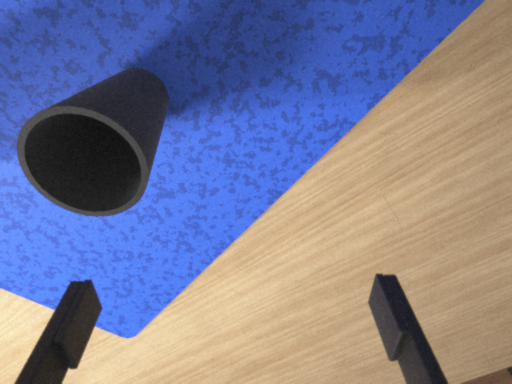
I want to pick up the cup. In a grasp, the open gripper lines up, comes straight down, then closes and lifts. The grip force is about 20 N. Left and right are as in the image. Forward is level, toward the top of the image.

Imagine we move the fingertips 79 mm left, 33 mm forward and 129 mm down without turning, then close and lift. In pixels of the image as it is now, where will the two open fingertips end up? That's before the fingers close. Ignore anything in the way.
[25, 78] and [178, 77]

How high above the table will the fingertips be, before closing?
61 mm

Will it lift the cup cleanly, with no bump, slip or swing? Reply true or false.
false
